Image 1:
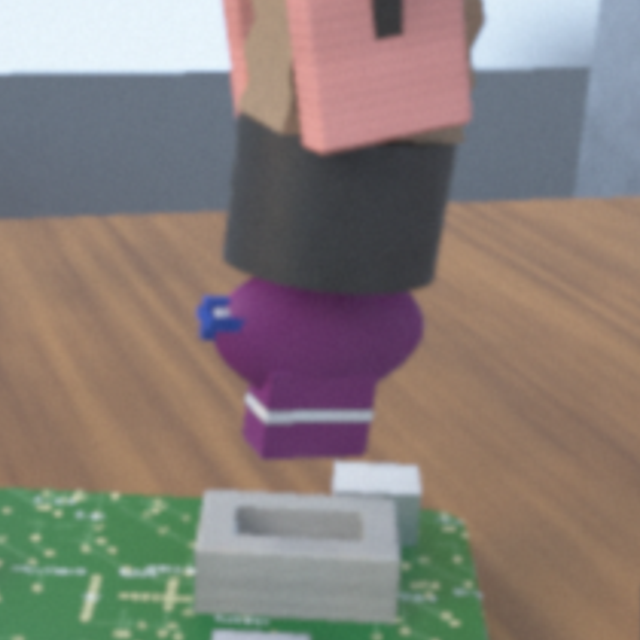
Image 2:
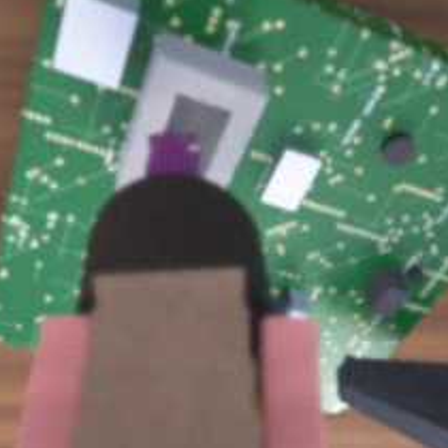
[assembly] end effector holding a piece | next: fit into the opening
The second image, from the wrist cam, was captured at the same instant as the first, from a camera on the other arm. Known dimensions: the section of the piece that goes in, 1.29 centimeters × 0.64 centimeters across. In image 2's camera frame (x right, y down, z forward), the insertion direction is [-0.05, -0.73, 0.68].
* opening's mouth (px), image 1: [299, 521]
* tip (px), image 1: [303, 448]
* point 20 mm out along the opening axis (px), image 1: [308, 358]
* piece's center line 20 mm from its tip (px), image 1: [327, 279]
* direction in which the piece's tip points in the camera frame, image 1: [-0.12, 0.90, 0.41]
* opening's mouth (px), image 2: [187, 146]
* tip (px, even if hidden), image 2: [176, 174]
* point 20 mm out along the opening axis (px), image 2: [188, 229]
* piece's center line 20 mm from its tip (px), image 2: [176, 258]
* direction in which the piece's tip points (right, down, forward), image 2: [-0.06, -0.67, 0.74]
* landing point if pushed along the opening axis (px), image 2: [176, 142]
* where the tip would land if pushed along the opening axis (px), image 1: [299, 515]
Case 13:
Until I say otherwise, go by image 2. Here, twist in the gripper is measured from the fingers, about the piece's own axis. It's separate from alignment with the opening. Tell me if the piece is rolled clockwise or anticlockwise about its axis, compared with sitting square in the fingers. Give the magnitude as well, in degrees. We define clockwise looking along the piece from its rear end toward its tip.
1° anticlockwise
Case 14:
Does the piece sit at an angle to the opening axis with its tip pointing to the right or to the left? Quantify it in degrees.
0°
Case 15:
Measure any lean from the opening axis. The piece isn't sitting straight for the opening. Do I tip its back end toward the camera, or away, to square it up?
Away
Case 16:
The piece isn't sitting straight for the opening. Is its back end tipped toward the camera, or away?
Toward
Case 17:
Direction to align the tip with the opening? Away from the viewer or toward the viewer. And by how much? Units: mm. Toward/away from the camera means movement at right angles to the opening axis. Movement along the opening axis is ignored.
0.6 mm away
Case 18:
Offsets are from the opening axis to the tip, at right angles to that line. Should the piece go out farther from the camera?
Yes
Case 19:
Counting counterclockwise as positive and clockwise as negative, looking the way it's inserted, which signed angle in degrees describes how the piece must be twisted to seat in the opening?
-23°
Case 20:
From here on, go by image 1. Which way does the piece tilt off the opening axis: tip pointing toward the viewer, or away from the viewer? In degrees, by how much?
1° toward
